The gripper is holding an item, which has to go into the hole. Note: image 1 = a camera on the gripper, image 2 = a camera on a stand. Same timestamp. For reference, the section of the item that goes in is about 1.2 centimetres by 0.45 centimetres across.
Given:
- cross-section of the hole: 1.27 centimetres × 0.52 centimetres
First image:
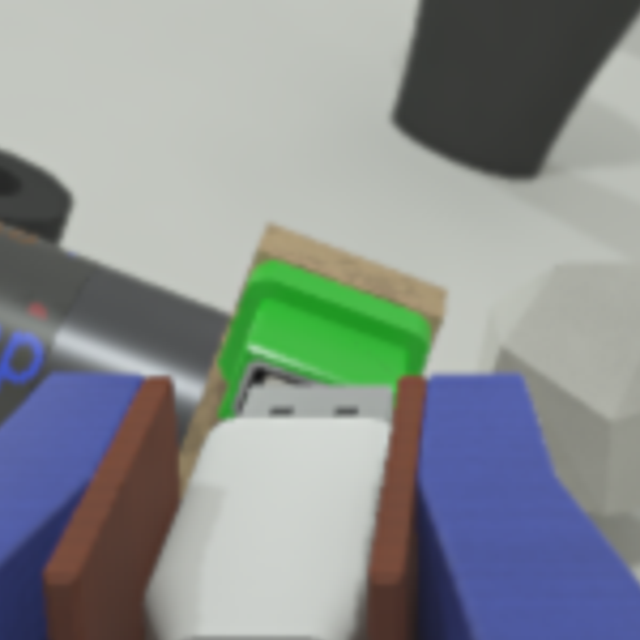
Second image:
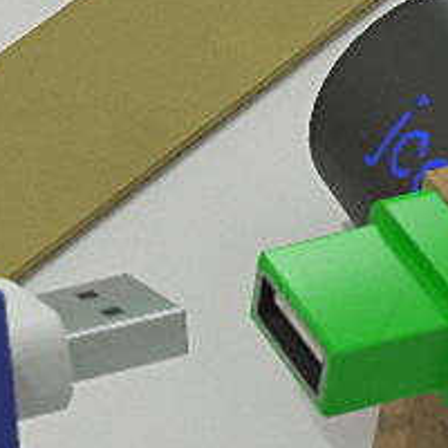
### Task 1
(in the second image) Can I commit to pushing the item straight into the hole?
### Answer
No. Turn the item 22 deg clockwise, as seen from its back end. Shift the item 4.9 mm down in the image and 5.2 mm away from the camera. Then push it straight in.
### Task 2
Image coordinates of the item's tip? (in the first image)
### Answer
(321, 409)
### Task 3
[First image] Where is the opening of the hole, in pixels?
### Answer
(309, 411)
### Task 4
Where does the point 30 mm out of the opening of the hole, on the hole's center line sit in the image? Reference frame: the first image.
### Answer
(266, 567)
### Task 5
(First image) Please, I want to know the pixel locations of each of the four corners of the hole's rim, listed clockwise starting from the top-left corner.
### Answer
(254, 364), (382, 411), (362, 457), (236, 411)
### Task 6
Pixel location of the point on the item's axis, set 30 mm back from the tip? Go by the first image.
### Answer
(278, 583)
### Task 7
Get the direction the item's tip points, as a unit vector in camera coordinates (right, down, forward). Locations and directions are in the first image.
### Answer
[0.00, -0.32, 0.95]
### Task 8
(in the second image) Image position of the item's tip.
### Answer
(158, 312)
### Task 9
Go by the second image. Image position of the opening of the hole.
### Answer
(290, 335)
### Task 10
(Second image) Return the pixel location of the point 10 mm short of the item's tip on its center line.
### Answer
(58, 337)
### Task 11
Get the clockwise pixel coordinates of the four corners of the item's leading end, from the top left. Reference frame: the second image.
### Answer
(128, 271), (186, 308), (189, 355), (132, 317)
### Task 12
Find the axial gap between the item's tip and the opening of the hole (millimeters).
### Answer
14.4 mm
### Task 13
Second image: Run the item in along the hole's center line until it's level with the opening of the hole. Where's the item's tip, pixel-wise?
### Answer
(300, 278)
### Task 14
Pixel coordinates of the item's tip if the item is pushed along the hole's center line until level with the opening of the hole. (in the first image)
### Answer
(337, 346)
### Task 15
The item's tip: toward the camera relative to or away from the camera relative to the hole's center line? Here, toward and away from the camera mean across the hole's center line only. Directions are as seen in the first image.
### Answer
toward
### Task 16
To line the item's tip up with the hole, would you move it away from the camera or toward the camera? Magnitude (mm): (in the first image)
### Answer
away, 7.1 mm
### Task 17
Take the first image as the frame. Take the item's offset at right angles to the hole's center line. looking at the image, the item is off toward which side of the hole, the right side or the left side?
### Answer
the right side
